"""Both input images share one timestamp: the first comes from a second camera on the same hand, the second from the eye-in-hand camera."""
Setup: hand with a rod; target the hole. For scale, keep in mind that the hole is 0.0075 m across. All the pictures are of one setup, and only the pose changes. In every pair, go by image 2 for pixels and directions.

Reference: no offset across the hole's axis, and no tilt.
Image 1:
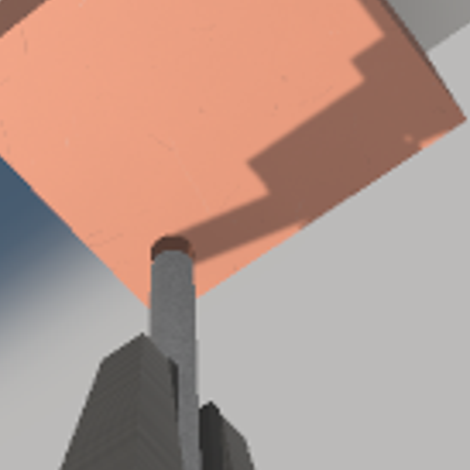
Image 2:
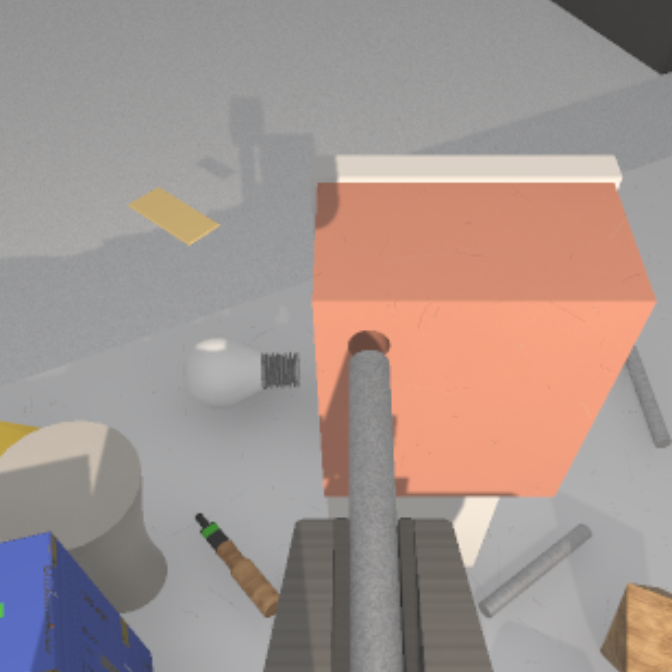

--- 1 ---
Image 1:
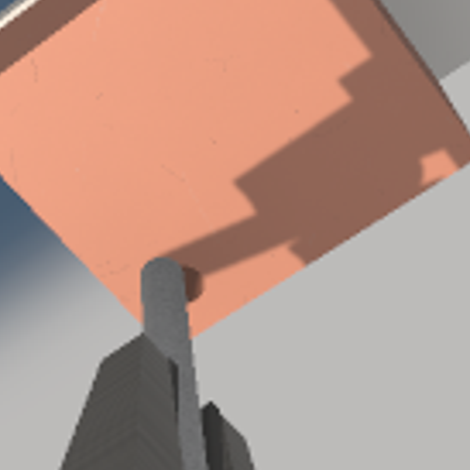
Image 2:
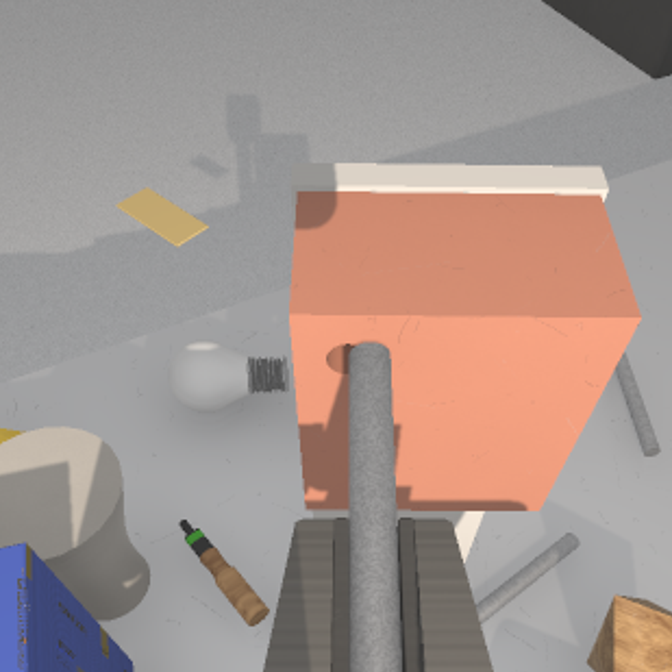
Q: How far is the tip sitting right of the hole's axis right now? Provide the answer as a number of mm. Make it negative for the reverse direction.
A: +3.7
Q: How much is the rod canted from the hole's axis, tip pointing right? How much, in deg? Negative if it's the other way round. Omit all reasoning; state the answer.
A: 0
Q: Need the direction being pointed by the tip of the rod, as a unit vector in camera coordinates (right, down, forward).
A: [0.00, -0.89, 0.47]
